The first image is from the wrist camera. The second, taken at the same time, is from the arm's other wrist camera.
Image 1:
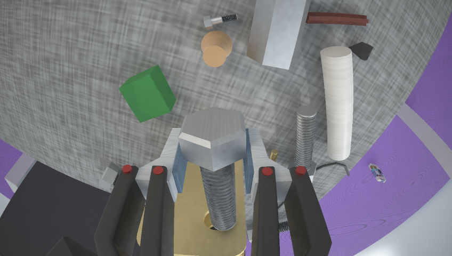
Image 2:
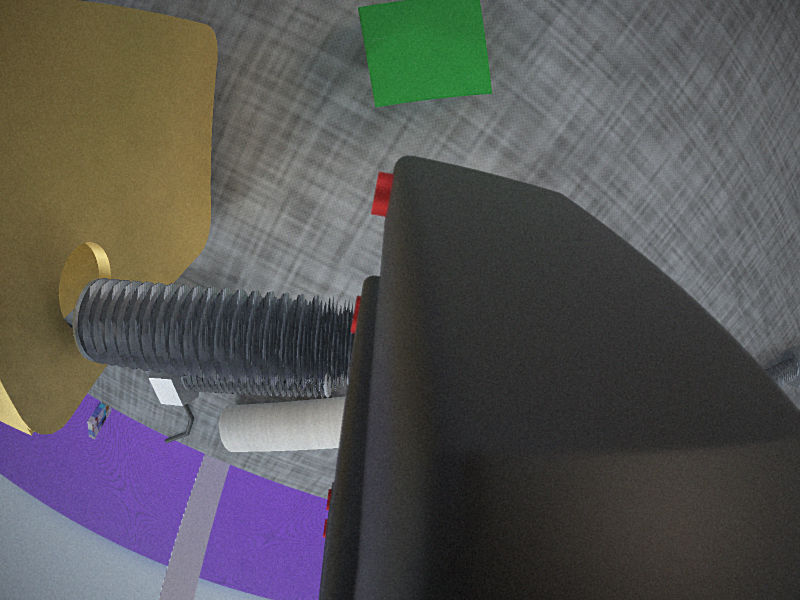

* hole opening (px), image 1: (216, 218)
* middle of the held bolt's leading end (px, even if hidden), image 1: (223, 220)
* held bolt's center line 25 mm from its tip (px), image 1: (221, 202)
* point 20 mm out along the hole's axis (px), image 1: (215, 206)
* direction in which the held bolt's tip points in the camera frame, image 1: [0.06, 0.84, 0.54]
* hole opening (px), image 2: (86, 287)
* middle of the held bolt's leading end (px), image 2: (95, 319)
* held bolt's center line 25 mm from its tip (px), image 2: (185, 330)
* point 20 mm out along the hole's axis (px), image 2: (153, 297)
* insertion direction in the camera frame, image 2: [-0.98, -0.13, -0.12]
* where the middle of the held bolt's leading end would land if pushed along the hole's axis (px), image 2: (83, 317)
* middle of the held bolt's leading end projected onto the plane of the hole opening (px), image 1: (223, 222)

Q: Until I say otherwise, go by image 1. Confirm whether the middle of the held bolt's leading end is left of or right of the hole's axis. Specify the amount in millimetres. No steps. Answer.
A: 6 mm right

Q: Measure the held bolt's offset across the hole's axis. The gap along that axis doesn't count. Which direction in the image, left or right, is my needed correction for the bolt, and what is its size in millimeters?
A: Left, 6 mm

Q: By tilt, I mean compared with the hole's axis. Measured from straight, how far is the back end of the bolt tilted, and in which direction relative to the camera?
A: 3°, away from the camera

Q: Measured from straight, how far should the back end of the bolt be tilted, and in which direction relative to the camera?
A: 3°, toward the camera

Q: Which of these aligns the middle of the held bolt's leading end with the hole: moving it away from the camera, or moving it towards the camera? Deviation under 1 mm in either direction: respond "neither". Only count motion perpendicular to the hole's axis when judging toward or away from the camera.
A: away

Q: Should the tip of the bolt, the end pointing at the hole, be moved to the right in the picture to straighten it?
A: No
